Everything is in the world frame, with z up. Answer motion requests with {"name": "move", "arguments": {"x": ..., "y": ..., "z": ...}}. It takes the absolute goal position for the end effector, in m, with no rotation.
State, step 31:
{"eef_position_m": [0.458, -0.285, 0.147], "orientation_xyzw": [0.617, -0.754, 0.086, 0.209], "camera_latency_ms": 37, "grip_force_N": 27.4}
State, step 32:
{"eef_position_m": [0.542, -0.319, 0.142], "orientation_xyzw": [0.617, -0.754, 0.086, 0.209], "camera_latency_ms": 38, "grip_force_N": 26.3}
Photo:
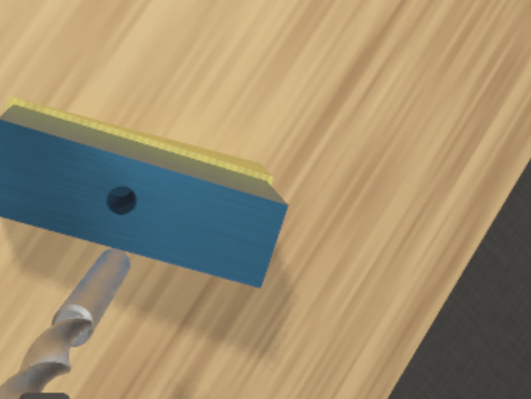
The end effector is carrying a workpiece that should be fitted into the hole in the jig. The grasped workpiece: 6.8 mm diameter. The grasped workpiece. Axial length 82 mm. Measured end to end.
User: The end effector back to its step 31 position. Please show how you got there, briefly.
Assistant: Now at [0.542, -0.319, 0.142]
Move by [-0.084, 0.034, 0.005]
x: 0.542 - 0.084 = 0.458
y: -0.319 + 0.034 = -0.285
z: 0.142 + 0.005 = 0.147
Answer: {"name": "move", "arguments": {"x": 0.458, "y": -0.285, "z": 0.147}}
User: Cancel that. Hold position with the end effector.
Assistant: {"name": "move", "arguments": {"x": 0.542, "y": -0.319, "z": 0.142}}
